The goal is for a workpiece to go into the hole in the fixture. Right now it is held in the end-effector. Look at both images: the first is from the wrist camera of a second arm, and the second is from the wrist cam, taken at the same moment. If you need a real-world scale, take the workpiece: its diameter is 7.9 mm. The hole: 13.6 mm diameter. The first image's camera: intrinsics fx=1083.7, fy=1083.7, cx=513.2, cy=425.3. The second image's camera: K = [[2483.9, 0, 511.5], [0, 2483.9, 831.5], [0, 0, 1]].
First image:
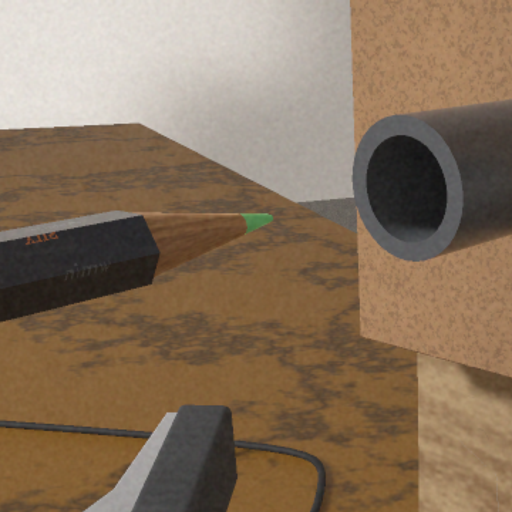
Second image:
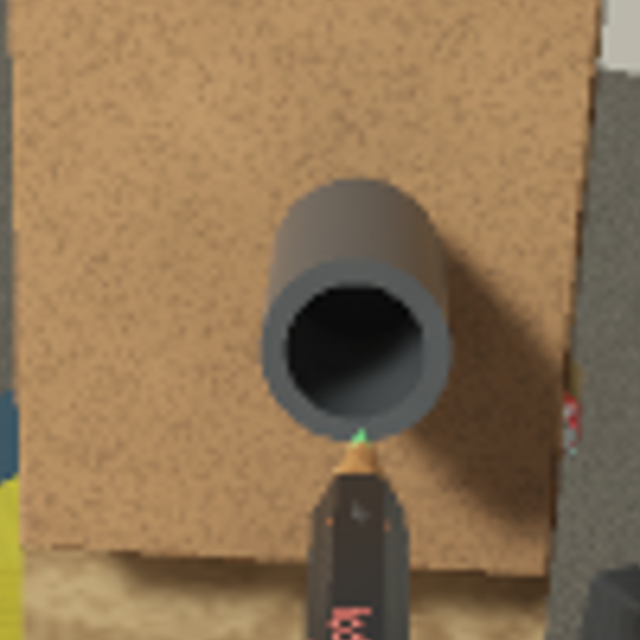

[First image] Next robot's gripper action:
It's lined up and straight, so push it straight in.
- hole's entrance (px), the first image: [405, 189]
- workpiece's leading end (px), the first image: [270, 218]
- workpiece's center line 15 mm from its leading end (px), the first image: [159, 242]
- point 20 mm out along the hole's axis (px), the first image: [291, 214]
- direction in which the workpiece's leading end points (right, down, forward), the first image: [0.58, -0.31, 0.76]
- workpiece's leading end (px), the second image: [361, 436]
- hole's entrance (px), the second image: [355, 352]
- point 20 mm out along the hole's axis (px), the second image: [353, 424]
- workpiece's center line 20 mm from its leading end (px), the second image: [359, 523]
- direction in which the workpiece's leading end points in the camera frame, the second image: [-0.05, -0.49, 0.87]
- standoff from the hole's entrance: 23.7 mm
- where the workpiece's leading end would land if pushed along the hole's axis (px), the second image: [362, 349]
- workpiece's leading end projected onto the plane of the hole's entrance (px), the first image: [409, 187]
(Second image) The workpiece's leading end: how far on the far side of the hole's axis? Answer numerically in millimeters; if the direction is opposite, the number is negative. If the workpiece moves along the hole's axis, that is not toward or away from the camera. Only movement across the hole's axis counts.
-0.3
